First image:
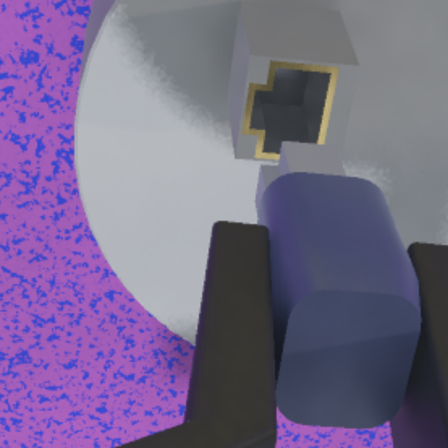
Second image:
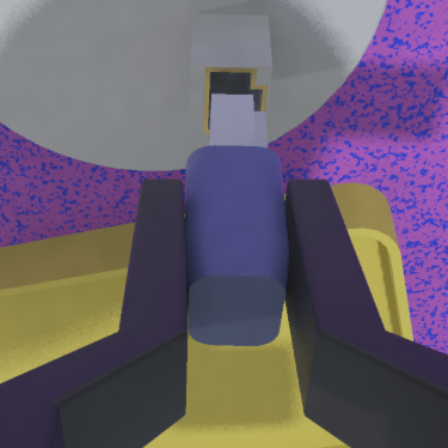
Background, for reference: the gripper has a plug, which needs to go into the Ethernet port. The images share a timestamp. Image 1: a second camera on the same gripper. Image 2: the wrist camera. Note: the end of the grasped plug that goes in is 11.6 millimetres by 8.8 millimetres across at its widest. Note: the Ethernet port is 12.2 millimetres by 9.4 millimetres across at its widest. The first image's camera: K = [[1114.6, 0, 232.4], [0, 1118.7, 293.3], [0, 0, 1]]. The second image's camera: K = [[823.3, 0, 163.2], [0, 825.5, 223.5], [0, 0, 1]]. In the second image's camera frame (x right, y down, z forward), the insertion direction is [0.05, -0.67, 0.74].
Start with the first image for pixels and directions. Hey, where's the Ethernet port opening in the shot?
[295, 113]
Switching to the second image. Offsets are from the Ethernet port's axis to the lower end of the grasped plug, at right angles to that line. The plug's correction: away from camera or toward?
Away from the camera.
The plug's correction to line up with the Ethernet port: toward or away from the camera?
Away
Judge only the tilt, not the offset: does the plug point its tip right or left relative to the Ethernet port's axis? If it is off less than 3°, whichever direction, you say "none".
none
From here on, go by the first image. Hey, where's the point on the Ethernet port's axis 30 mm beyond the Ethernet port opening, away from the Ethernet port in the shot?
[325, 239]
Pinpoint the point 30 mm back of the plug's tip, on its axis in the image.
[334, 312]
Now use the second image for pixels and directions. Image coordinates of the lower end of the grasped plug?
[230, 121]
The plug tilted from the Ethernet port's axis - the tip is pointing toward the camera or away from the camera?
Toward
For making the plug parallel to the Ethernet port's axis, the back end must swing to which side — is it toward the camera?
Yes
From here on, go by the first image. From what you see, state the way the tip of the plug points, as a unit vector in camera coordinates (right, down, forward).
[-0.06, -0.51, 0.86]
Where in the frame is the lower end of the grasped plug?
[301, 186]
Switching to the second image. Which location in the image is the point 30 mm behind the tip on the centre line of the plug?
[233, 261]
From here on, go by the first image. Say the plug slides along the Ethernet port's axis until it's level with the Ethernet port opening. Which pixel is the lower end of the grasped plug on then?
[291, 140]
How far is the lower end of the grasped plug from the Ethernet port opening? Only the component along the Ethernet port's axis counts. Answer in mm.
11.9 mm
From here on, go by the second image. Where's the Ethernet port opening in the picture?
[229, 101]
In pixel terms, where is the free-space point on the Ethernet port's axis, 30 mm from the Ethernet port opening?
[229, 212]
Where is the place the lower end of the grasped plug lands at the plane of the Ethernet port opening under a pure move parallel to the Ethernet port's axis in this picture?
[229, 82]
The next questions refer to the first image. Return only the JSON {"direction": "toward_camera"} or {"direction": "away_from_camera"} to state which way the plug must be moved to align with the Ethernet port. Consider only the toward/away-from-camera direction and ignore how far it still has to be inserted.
{"direction": "toward_camera"}
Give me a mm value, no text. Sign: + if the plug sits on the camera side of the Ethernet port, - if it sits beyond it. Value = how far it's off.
-3.7
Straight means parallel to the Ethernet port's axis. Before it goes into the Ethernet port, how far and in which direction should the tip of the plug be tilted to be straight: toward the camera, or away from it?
5° toward the camera
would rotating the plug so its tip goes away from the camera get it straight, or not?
no
